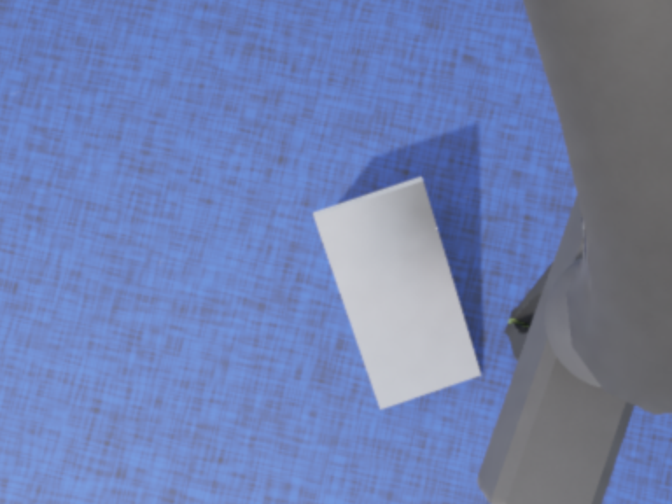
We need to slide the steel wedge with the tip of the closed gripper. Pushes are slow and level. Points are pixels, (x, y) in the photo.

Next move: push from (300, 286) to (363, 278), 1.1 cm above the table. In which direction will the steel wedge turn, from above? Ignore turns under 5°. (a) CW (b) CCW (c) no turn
c
